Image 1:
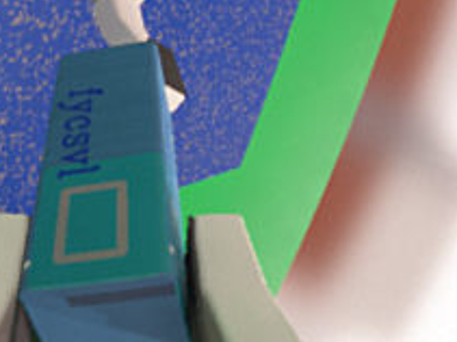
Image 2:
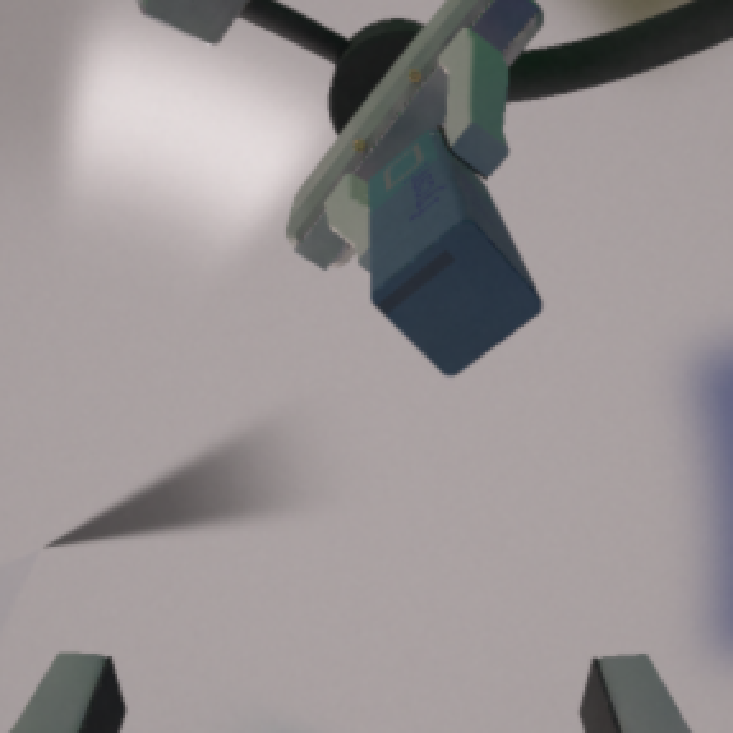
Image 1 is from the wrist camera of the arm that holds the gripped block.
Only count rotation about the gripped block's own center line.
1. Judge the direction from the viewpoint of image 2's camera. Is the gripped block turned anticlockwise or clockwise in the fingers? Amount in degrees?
11° clockwise
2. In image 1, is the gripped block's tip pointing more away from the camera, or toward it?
Away
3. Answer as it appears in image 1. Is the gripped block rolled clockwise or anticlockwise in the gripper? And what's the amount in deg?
11° anticlockwise
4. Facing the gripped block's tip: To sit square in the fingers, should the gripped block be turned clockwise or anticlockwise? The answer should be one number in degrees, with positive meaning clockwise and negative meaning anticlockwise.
-11
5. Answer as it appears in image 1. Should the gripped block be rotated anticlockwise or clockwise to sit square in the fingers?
Clockwise
